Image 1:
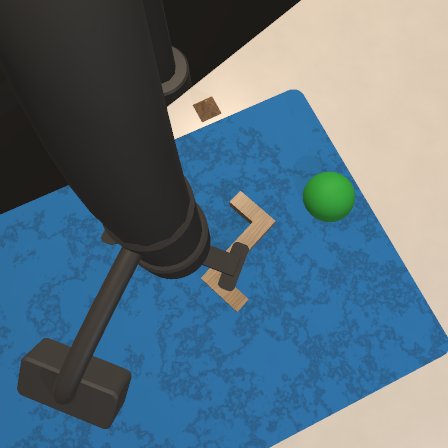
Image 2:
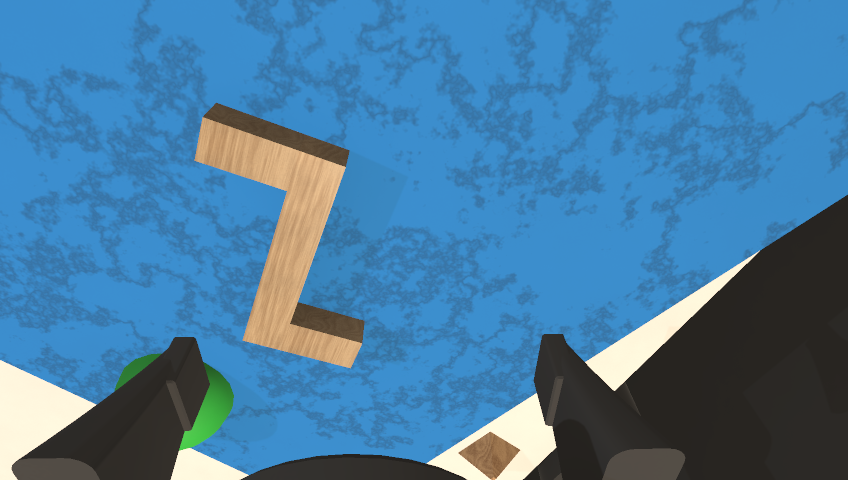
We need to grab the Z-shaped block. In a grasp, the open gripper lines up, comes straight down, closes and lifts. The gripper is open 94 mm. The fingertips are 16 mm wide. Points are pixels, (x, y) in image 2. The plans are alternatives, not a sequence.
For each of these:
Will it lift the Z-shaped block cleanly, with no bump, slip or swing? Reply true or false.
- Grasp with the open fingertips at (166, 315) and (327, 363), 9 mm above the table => false
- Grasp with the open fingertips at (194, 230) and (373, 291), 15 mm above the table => true
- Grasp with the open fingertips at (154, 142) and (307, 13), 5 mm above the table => false
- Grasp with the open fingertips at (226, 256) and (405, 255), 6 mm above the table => true
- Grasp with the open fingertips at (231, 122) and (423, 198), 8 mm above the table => false
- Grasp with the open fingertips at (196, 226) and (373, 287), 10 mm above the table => true
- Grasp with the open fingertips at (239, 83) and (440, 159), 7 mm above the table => false
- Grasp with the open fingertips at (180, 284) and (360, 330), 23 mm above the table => false
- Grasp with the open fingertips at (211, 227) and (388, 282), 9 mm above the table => true
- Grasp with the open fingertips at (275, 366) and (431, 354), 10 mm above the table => false
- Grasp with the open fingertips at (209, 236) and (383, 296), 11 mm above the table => true
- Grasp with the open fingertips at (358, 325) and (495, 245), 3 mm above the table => false
